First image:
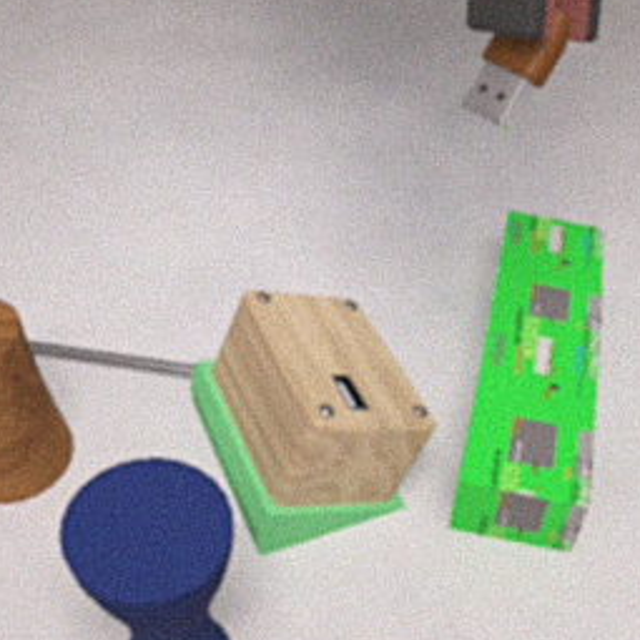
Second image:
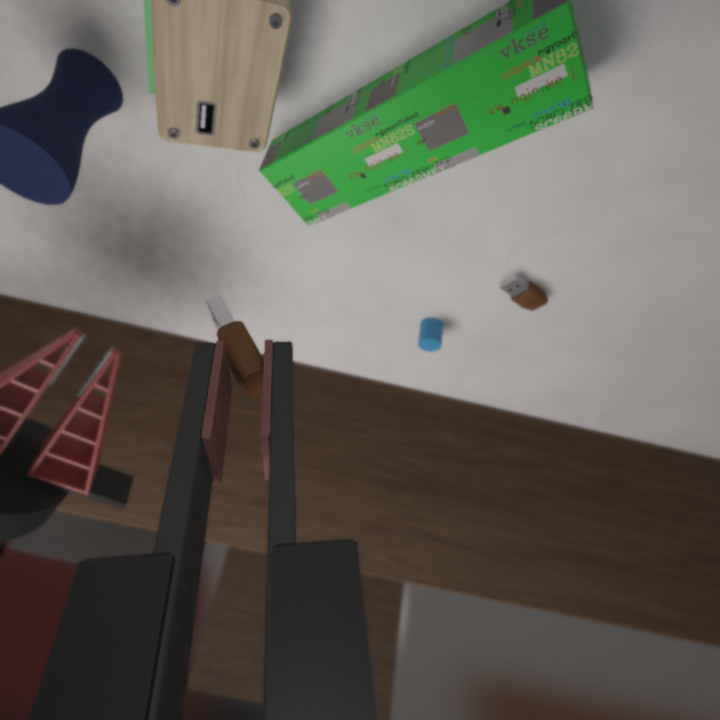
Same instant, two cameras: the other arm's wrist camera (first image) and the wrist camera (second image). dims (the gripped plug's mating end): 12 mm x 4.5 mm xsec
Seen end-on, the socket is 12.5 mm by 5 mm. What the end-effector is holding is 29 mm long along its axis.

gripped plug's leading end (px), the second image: [217, 310]
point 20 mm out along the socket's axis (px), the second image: [210, 158]
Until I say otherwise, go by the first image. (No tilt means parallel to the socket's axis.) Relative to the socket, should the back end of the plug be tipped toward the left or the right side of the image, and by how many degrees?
Toward the left side, 3 degrees
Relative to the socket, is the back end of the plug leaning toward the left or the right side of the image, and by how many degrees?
Toward the right side, 3 degrees
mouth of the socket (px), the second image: [206, 118]
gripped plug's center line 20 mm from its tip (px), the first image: [528, 43]
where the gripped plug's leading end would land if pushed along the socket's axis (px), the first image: [338, 392]
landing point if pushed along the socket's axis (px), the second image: [195, 117]
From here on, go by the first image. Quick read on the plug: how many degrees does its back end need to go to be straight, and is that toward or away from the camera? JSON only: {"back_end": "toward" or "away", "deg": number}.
{"back_end": "toward", "deg": 20}
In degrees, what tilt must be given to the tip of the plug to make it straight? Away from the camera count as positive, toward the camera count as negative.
+20°
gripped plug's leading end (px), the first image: [483, 117]
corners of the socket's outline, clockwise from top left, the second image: [199, 102], [214, 105], [211, 133], [198, 131]
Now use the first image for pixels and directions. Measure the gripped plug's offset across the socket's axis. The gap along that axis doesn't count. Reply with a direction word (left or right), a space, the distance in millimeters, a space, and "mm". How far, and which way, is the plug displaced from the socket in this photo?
left 3 mm
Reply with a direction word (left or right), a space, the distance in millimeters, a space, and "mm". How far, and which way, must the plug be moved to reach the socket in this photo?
right 3 mm
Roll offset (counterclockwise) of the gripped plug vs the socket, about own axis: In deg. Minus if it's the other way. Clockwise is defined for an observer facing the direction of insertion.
13
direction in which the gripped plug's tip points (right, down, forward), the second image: [-0.51, -0.74, 0.44]
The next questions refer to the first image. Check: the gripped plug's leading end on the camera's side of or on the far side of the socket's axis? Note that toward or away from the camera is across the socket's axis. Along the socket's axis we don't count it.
camera's side
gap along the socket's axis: 83 mm
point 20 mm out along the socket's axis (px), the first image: [381, 334]
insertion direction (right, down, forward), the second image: [-0.21, -0.90, 0.38]
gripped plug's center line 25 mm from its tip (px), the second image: [251, 372]
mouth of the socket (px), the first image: [350, 392]
